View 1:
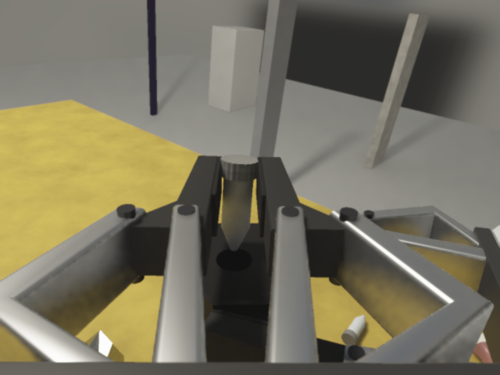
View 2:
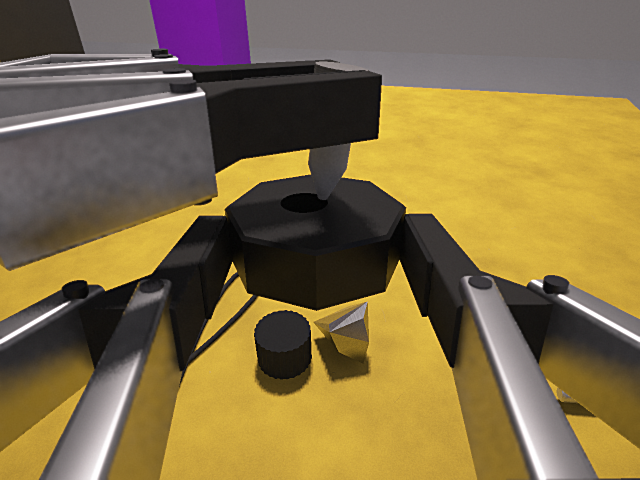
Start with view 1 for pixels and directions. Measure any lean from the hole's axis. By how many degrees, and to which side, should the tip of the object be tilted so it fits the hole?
2.7° to the right

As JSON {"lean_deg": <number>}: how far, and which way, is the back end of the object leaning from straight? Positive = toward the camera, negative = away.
{"lean_deg": -7.4}

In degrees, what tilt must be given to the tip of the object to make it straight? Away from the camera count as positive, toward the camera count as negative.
+7.4°

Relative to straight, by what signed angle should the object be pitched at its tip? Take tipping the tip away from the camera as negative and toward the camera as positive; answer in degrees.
-7.4°

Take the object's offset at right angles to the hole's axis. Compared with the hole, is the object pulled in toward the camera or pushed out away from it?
Pushed out

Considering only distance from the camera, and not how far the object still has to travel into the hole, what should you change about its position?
Move it closer to the camera
